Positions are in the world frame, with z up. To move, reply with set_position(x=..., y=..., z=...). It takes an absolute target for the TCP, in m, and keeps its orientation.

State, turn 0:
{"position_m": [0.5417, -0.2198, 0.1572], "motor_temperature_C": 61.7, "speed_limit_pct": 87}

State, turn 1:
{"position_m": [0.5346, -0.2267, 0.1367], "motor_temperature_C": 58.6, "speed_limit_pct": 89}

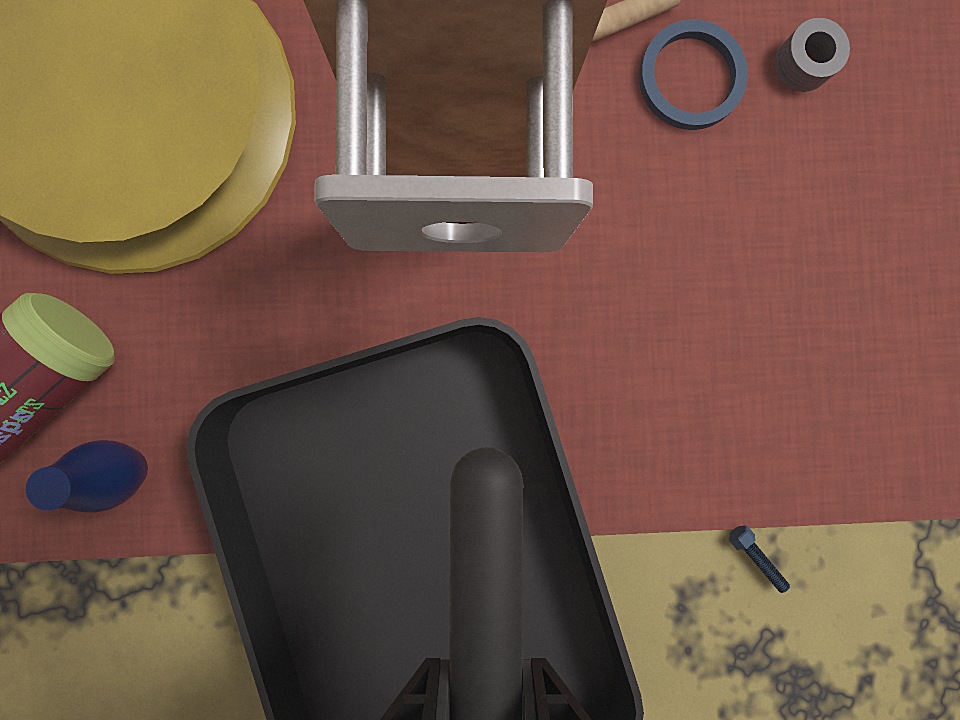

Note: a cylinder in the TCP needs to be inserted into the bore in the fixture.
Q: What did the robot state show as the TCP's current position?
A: [0.5346, -0.2267, 0.1367]
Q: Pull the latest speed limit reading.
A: 89%
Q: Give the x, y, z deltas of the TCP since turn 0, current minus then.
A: [-0.0071, -0.0069, -0.0205]
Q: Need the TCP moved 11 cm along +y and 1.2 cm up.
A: set_position(x=0.5346, y=-0.1167, z=0.1487)
